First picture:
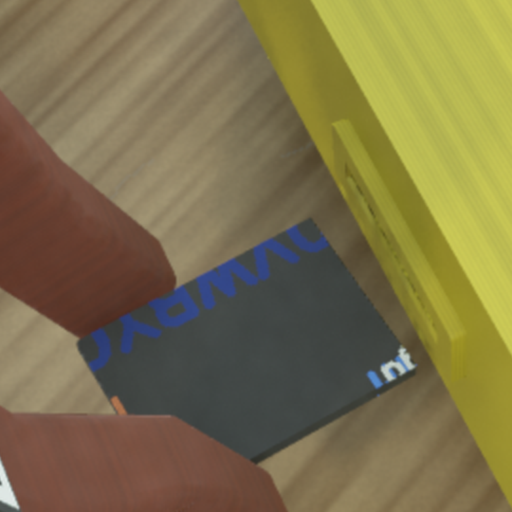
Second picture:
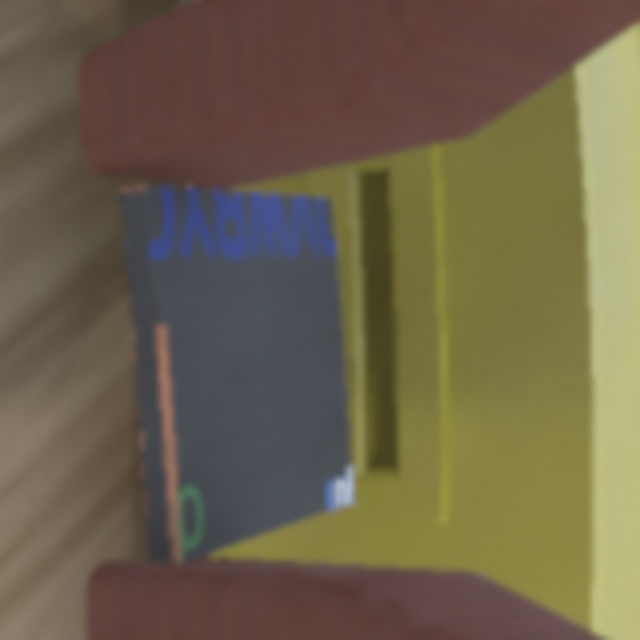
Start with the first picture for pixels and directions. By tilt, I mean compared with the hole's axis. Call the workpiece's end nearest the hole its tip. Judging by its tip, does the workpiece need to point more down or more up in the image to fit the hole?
down
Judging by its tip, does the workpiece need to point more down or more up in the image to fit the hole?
down
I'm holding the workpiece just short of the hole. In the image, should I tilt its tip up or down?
Down
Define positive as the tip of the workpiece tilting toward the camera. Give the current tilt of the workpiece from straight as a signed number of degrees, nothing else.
-3
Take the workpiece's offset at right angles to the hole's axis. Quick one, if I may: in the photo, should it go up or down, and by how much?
Up, 3.4 mm
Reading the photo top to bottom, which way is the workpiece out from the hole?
Toward the bottom
